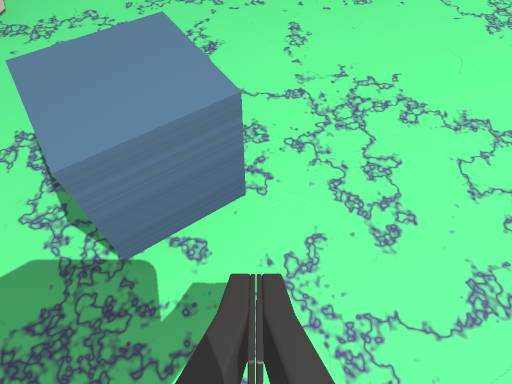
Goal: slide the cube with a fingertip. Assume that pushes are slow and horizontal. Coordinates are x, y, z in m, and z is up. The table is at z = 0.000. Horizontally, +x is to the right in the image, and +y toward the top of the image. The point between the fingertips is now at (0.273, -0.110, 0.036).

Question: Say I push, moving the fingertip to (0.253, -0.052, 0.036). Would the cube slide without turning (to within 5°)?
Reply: No

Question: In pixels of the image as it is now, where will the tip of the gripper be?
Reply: (202, 140)

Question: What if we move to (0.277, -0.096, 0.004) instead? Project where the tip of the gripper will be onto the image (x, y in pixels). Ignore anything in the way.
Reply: (268, 283)

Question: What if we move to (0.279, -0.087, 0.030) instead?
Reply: (275, 232)

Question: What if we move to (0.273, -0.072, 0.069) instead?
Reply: (256, 109)

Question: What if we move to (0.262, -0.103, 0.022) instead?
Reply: (223, 285)

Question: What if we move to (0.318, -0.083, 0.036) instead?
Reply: (396, 212)

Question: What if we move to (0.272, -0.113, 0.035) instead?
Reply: (252, 307)

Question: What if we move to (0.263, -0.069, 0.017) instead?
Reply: (232, 204)
